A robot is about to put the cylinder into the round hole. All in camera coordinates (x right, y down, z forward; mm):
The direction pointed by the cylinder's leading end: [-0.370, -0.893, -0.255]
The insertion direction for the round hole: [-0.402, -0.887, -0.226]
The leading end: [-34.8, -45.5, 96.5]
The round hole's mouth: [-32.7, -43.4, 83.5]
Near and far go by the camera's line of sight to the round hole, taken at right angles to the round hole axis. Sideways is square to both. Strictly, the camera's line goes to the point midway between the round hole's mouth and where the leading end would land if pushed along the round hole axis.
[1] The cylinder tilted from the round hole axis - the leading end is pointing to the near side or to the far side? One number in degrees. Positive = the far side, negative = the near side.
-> -2

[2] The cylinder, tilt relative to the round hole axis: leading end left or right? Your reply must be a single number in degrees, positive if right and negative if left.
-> 2

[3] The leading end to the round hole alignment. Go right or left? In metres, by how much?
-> left, 0.001 m

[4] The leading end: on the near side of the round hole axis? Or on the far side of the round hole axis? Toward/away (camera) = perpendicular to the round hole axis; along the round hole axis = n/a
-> far side
